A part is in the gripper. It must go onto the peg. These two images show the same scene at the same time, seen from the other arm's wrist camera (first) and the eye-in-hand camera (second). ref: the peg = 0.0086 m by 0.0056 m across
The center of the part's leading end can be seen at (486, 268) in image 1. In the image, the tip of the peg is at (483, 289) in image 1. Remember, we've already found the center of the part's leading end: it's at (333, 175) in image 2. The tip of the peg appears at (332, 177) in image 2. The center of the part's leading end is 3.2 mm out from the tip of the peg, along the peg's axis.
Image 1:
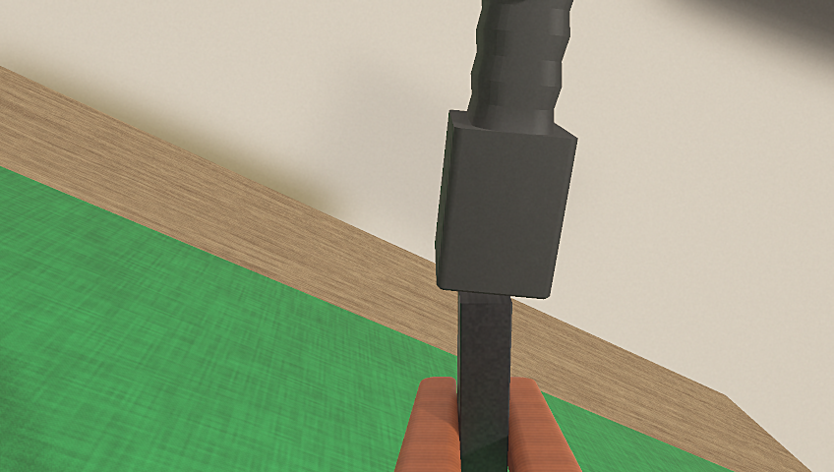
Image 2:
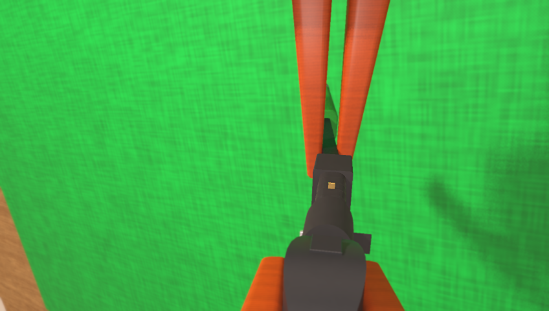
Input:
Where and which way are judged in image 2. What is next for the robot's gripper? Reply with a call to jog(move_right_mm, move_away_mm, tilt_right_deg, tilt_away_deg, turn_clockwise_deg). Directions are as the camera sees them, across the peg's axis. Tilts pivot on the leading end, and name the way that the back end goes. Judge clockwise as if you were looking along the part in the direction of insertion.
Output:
jog(-0.4, 2.2, 5, 5, 1)
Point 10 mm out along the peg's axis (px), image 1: (484, 203)
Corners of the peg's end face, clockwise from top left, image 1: (457, 277), (504, 277), (512, 303), (460, 303)
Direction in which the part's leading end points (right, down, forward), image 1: [-0.09, 0.94, 0.32]
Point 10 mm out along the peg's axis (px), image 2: (334, 190)
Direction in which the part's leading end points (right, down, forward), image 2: [0.17, -0.29, 0.94]
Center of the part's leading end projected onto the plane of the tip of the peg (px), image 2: (332, 171)
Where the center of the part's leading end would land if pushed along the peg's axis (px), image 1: (486, 296)

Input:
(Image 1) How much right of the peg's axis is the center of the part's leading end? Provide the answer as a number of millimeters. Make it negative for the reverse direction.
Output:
0
